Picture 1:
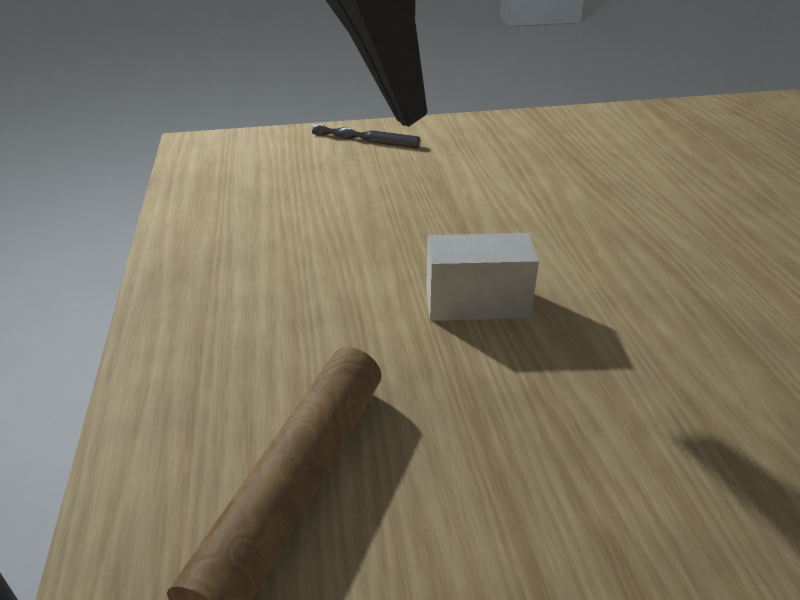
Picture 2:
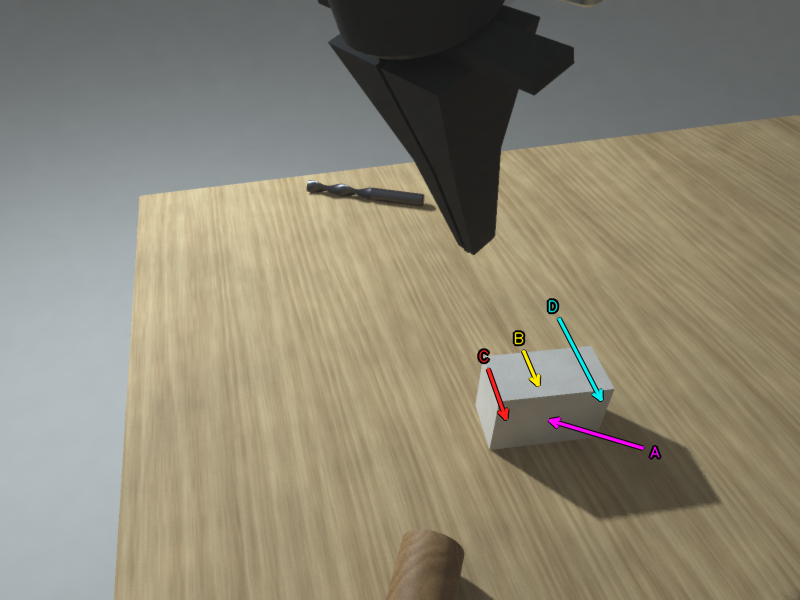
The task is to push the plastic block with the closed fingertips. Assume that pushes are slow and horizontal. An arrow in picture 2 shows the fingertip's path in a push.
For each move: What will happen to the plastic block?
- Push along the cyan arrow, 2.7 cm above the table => It slides, and turns clockwise by about 50° (seen from above).
